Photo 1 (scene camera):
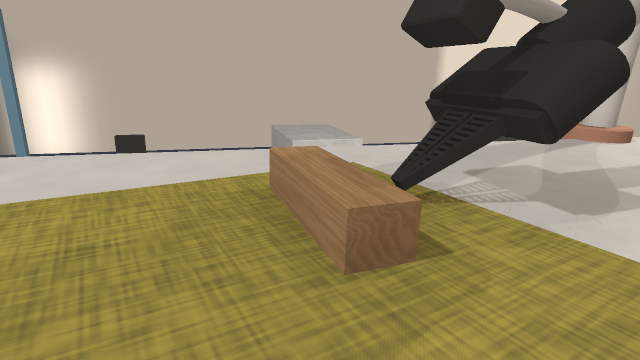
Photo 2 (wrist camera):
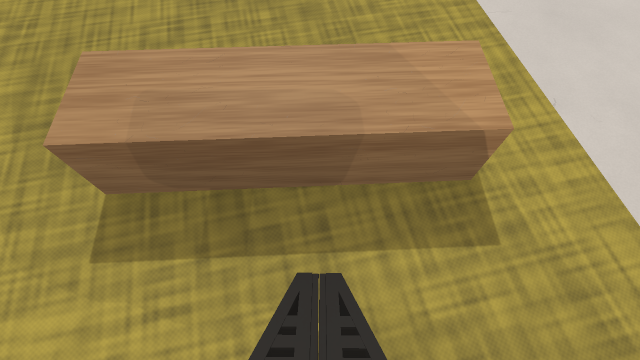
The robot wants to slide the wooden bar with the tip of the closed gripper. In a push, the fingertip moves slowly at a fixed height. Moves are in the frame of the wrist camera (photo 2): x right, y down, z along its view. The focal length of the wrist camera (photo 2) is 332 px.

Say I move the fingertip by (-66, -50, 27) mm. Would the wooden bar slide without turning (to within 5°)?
No.

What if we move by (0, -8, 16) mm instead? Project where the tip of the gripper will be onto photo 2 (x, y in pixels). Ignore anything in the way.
(319, 243)

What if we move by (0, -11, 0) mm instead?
(319, 243)
